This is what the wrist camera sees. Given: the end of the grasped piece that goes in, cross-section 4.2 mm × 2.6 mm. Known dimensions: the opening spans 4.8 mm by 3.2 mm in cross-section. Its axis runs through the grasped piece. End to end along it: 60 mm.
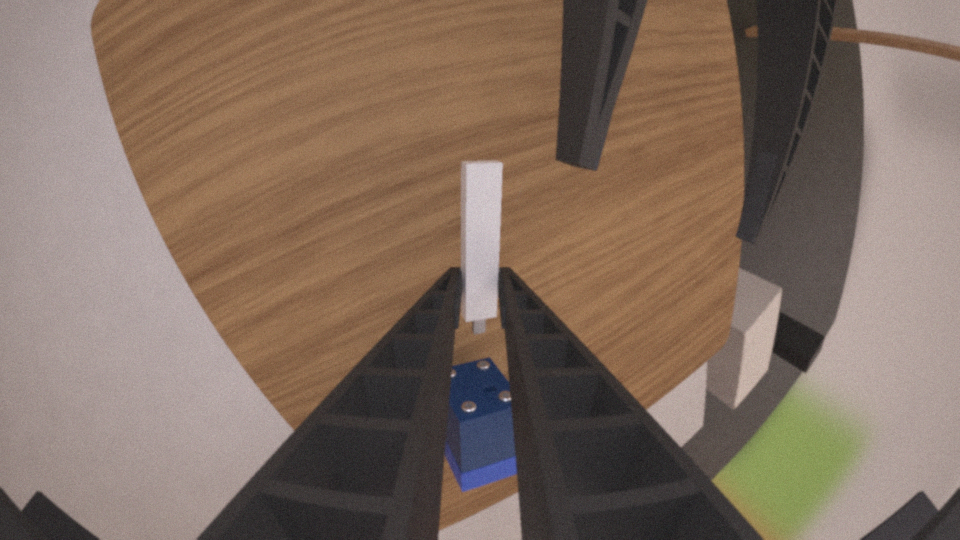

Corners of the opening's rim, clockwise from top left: (482, 387), (493, 384), (496, 389), (485, 392)
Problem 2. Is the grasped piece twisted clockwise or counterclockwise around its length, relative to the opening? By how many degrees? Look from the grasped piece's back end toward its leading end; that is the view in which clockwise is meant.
Hard to tell from this view: probably between 32 deg clockwise and 2 deg counterclockwise. A closer look or another angle would help.
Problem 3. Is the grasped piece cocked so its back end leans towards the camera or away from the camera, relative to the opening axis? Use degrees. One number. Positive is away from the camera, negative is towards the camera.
-2
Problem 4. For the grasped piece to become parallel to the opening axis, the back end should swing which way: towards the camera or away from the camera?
Away
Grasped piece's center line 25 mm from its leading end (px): (479, 268)
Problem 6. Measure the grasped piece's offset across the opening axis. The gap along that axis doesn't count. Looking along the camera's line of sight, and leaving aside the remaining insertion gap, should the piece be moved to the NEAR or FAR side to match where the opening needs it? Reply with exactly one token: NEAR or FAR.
NEAR
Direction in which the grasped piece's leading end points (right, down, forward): [-0.02, 0.91, 0.42]
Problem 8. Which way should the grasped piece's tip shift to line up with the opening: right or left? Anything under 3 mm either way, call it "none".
Right
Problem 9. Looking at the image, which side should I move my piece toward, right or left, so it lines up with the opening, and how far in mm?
Right, 4.4 mm
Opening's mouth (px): (489, 388)
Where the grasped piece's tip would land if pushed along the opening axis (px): (478, 383)
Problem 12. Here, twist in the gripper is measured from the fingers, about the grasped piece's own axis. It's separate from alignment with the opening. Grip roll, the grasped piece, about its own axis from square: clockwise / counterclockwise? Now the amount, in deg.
Unclear from this view: somewhere between 0 deg and 34 deg counterclockwise. A closer look or another angle would help.
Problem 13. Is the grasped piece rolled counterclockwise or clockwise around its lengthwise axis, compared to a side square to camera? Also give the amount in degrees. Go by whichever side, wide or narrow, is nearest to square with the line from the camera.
Can't tell exactly from this view: probably between 3 deg clockwise and 31 deg counterclockwise. A closer look or another angle would help.
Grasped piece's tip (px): (478, 331)
